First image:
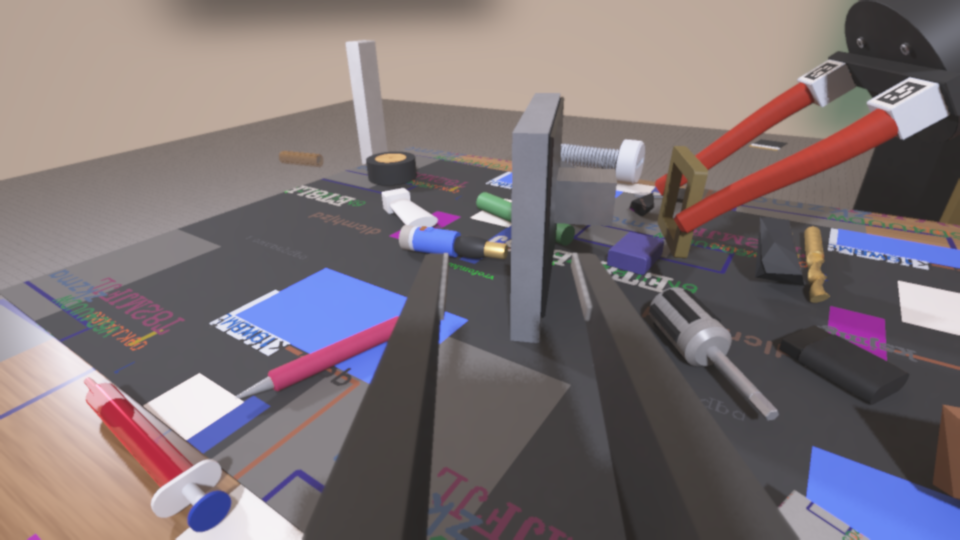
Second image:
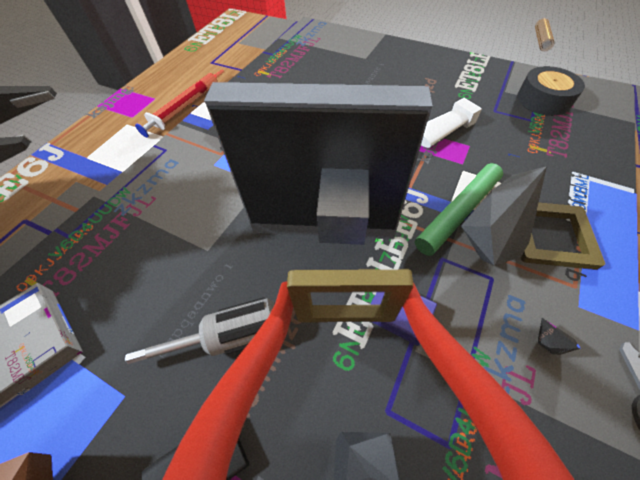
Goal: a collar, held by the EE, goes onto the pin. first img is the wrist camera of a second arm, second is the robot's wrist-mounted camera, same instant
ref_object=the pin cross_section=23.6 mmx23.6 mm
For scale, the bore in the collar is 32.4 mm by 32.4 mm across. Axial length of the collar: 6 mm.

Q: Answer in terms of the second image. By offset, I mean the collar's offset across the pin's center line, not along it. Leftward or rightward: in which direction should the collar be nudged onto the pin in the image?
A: Leftward

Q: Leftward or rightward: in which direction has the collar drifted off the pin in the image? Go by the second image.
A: Rightward

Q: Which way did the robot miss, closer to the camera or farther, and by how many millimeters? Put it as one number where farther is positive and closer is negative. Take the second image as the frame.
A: +2 mm

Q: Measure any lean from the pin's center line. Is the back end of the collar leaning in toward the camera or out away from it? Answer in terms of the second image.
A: away

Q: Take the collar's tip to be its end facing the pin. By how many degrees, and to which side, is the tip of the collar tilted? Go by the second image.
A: 4° to the left

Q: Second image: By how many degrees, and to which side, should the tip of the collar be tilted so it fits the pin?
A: 4° to the right

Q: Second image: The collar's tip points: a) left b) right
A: a
